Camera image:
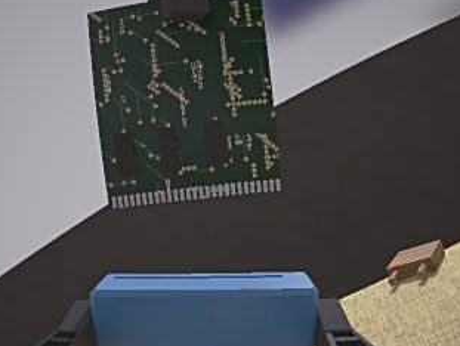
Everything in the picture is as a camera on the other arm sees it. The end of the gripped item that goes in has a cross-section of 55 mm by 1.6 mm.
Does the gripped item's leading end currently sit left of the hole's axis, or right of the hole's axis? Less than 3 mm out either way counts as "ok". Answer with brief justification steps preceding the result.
Leading end at (194, 199), hole at (197, 277)
Gap along the axis ≈ 25.2 mm
Pushed straight in, it lands at (196, 277)
Its miss has a component of 0.6 px left
Scale that way ≈ 3.07 px/mm
Offset = 0.6 / 3.07 = 0.2 mm
Answer: ok
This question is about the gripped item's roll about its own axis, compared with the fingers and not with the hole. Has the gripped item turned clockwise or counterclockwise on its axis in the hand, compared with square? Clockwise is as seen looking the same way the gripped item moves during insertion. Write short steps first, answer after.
Across its leading end, its midline runs from (112, 209) to (279, 191)
Square in the fingers, that would run from (110, 214) to (268, 188)
So it's rolled about 24° clockwise
Answer: clockwise
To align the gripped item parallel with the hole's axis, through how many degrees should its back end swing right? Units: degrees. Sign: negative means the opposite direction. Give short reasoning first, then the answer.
Leading end at (194, 199)
50 mm back along its center line: (176, 42)
If it were straight, that would be at (191, 42)
The difference has a component of 14.4 px left
At about 3.23 px/mm, that's 14.4 / 3.23 = 4.5 mm
Its back end leans asin(4.5 / 50) = 5° that way, so its leading end points right
Answer: 5
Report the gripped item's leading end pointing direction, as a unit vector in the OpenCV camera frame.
[0.11, 0.96, 0.24]
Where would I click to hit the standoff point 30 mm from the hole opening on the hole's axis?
(194, 184)
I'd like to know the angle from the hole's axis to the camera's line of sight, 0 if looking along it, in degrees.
73°
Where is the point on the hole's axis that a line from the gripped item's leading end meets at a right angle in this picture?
(194, 199)
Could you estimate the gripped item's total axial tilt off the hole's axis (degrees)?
5°
